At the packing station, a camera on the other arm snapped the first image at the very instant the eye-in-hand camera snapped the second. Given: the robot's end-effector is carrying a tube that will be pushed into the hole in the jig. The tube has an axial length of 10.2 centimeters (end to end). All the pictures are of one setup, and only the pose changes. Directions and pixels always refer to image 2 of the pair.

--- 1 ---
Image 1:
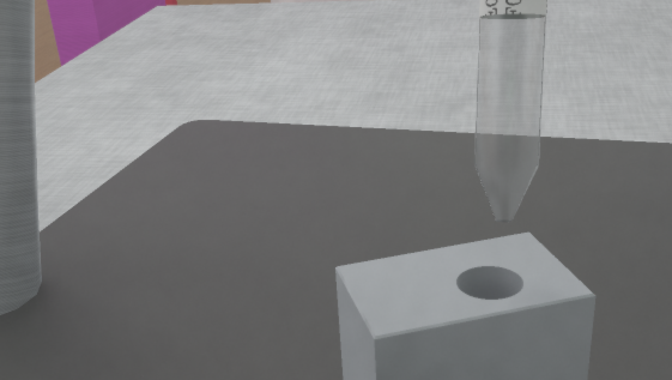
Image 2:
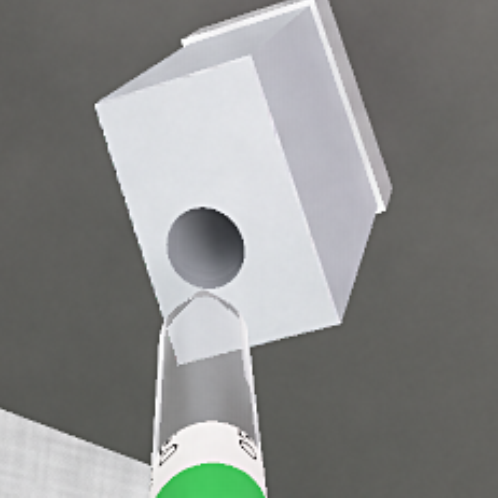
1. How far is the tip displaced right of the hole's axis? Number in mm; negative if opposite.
4.3
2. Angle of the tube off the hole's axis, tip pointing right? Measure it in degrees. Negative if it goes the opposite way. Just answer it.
-18
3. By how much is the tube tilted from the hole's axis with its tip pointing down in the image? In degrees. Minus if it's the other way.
-2
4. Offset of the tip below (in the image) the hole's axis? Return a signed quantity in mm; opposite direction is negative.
3.5

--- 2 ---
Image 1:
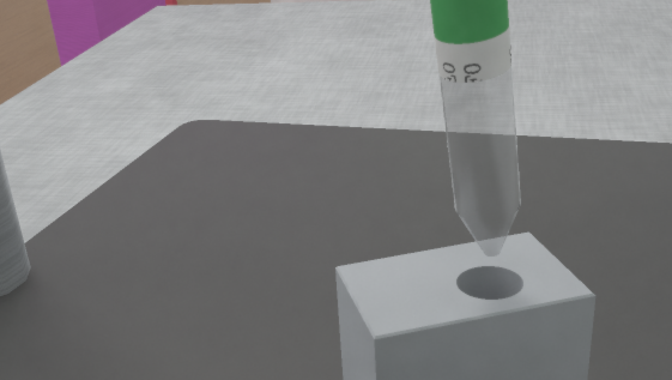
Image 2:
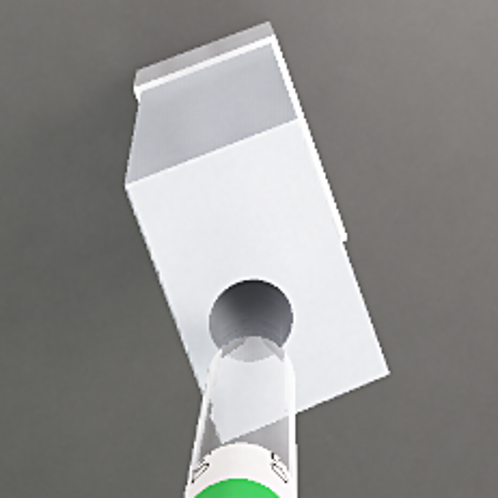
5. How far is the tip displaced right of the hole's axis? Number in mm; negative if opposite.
-0.1
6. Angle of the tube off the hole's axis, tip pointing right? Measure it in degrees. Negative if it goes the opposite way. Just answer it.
5
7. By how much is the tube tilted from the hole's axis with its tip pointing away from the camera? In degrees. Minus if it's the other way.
7
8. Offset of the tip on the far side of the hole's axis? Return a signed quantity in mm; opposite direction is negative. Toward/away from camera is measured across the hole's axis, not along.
0.4

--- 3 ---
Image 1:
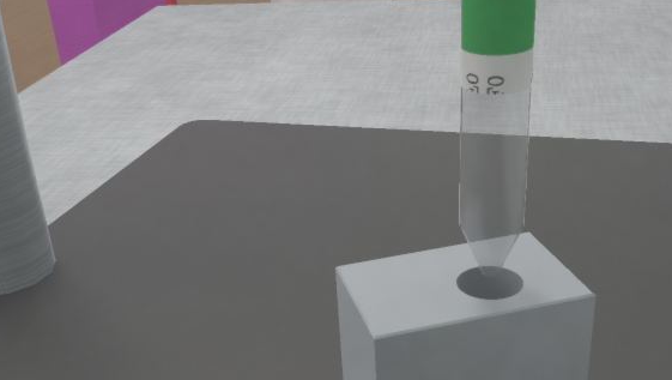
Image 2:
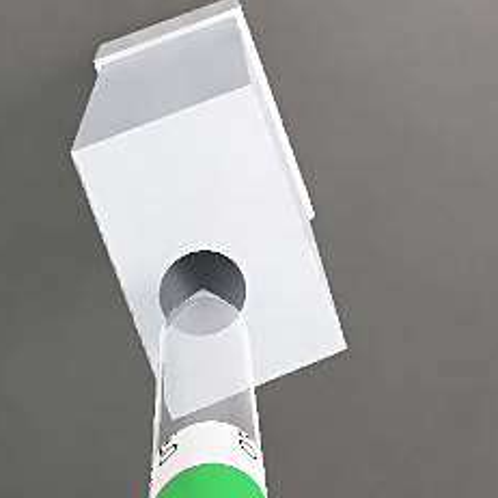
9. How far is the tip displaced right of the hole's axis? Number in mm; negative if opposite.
0.0
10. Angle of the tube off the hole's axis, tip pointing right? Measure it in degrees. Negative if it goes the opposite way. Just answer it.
0
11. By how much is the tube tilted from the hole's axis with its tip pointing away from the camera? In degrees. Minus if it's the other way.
0
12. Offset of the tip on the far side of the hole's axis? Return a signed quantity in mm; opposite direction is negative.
0.0

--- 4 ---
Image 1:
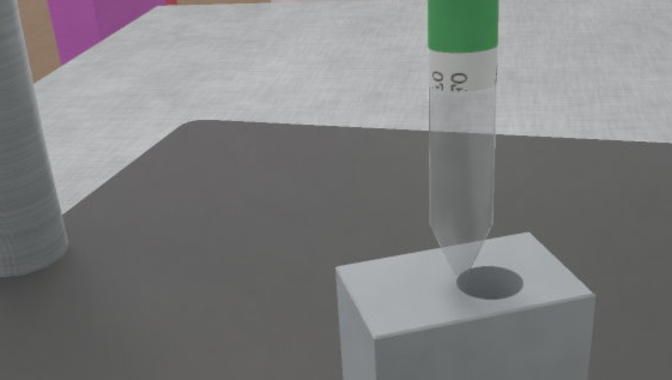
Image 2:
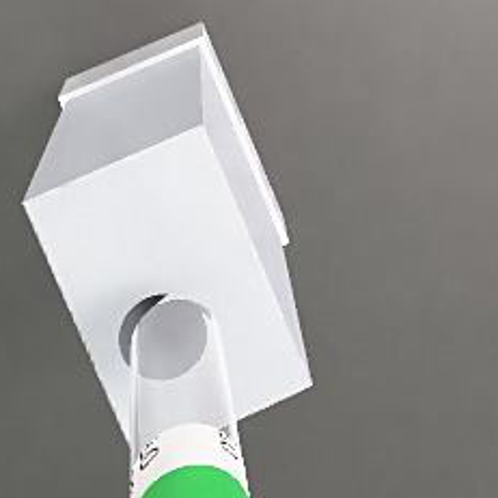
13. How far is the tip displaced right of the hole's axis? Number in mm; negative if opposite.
1.5
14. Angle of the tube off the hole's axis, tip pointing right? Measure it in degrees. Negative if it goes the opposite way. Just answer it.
-4
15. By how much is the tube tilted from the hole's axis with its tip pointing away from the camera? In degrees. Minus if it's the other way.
0
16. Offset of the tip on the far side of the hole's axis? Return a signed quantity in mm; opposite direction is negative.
-7.6
